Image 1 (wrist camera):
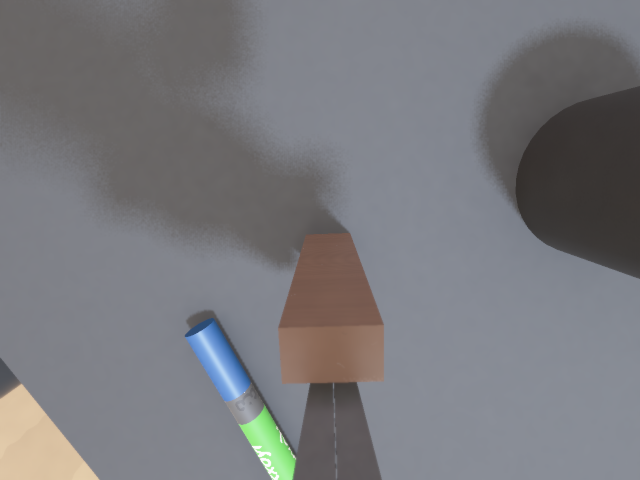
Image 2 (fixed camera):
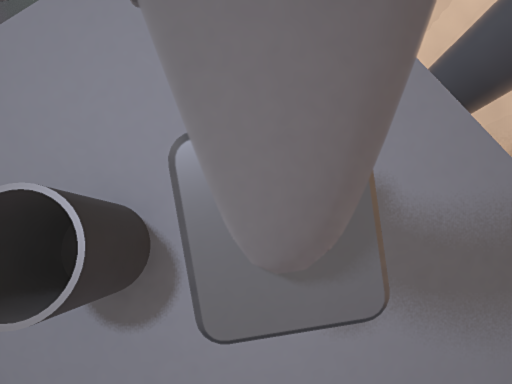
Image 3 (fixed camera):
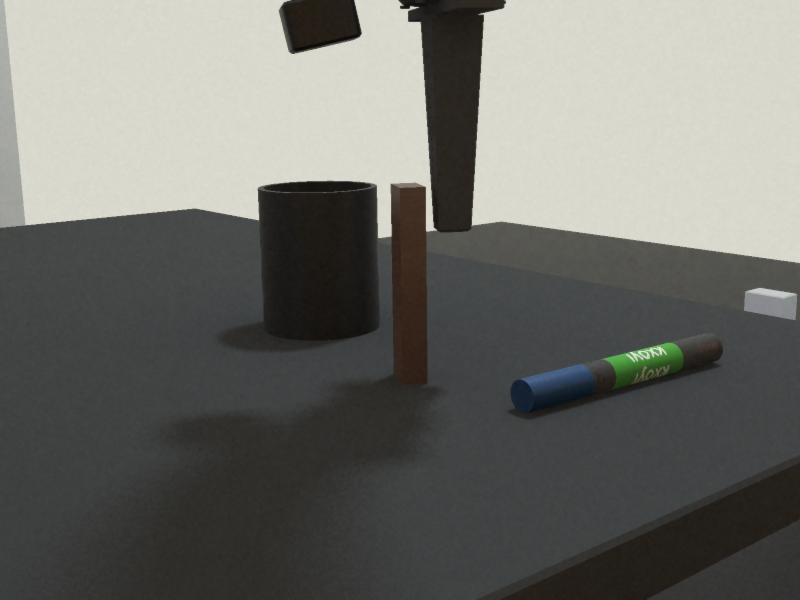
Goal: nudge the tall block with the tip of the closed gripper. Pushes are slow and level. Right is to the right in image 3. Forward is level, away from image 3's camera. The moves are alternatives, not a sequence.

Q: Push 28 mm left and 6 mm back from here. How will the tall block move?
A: It starts to tip over.

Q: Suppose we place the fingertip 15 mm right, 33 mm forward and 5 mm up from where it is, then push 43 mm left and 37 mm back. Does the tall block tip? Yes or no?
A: Yes

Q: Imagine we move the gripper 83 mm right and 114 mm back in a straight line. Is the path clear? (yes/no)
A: yes

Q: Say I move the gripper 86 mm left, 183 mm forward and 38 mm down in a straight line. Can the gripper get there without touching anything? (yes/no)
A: no

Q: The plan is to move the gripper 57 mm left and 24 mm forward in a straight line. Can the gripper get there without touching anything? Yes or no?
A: No

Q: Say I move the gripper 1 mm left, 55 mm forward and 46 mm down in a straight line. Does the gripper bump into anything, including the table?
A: No.

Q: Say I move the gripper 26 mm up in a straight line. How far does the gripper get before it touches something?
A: All the way
